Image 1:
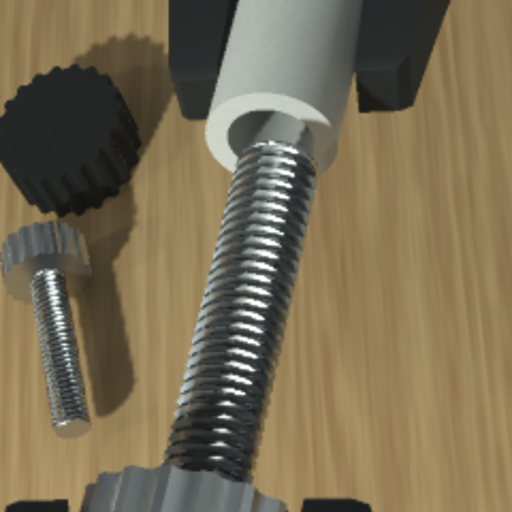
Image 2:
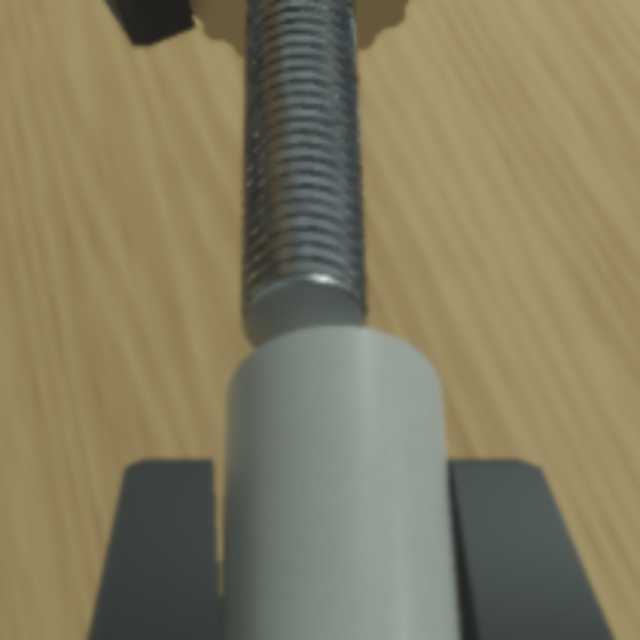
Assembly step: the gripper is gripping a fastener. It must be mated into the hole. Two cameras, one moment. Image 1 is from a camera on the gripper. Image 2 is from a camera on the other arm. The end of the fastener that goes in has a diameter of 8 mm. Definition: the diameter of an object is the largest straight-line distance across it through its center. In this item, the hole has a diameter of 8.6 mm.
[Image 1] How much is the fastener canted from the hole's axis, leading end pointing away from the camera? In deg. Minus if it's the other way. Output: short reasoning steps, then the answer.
If it were straight, the fastener would be seen about 51° from end-on
It's seen about 51° from end-on
Its tail end leans 51 - 51 = 0°
Final answer: 0
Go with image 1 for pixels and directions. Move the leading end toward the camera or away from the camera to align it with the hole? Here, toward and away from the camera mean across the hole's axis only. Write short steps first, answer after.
Image 1: leading end at [278, 167], hole at [270, 141]
Image 2: leading end at [304, 325], hole at [333, 400]
Let g be the gap along the axis, d the offset away from image 1's camera, and s the offset to the right in image 1
s ≈ 1.3 mm
In image 1 it looks 2.1 mm out along the axis: 0.76 g + 0.64 d = 2.1
In image 2 it looks 4.6 mm out along the axis: 0.75 g - 0.65 d - 0.12 s = 4.6
Solving: g = 4.5 mm, d = -2.1 mm
Final answer: away
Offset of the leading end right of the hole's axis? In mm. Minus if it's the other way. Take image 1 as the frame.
+1.3
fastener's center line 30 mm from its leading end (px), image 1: [212, 447]
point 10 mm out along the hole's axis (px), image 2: [329, 281]
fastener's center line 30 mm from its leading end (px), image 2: [300, 19]
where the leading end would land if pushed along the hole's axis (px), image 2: [304, 380]
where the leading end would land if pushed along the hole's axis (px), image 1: [287, 129]
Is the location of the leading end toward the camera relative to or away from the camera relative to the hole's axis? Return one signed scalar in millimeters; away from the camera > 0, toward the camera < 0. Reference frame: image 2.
-1.8
